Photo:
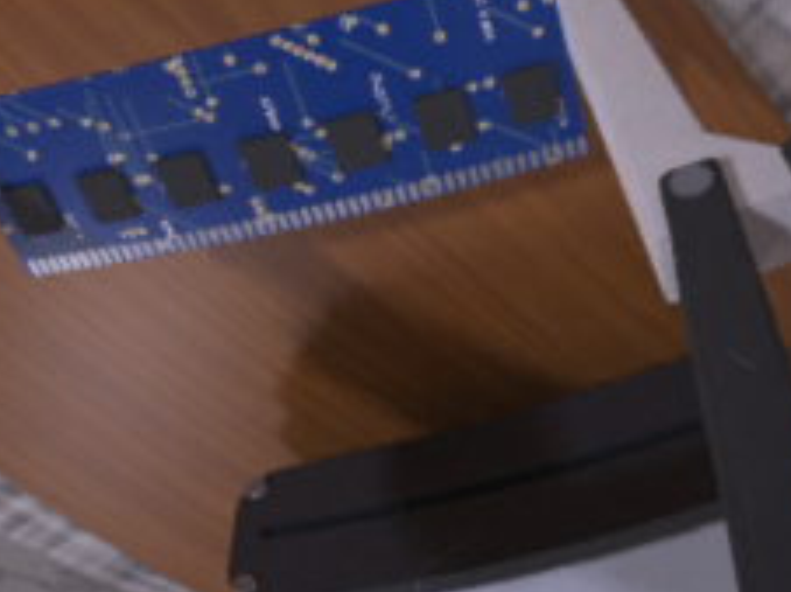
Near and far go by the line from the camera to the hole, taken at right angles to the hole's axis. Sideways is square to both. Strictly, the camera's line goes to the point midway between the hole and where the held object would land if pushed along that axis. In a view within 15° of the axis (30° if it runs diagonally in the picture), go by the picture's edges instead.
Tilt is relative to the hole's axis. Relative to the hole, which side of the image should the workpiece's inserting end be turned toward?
Right
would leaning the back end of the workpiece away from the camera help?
yes
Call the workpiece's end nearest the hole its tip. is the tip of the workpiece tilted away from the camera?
yes
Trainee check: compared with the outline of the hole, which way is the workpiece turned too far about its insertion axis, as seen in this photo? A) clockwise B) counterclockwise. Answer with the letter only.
B
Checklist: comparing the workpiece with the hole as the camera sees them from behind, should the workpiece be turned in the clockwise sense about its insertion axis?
Yes
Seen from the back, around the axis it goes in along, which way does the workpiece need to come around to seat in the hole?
Clockwise
